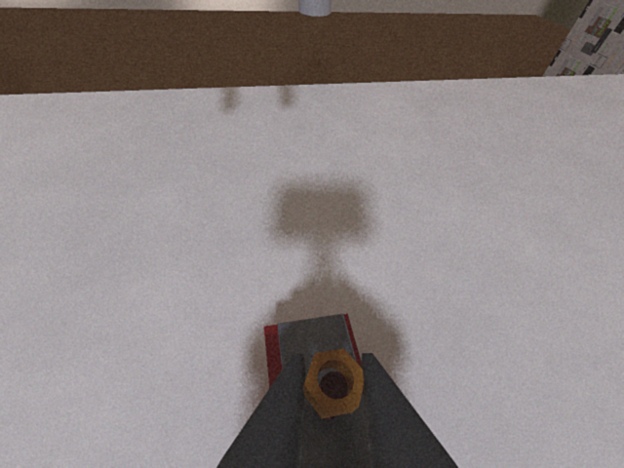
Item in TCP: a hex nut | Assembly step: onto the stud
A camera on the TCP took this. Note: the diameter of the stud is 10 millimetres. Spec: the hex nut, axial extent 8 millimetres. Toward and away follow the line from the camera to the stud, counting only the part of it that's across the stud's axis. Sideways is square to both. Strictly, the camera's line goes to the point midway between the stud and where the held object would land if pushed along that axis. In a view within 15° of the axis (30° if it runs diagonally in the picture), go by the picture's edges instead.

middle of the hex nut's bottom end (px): (330, 386)
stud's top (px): (335, 387)
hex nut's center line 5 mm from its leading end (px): (333, 381)
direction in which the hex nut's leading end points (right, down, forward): [-0.12, 0.64, 0.76]
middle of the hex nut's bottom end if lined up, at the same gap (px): (335, 386)
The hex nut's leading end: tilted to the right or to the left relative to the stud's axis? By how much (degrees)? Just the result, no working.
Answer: 3 deg left
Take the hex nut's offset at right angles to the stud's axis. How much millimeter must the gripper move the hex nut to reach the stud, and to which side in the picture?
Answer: 1.3 mm to the right
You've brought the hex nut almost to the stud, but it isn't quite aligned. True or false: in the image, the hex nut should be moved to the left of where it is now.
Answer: False
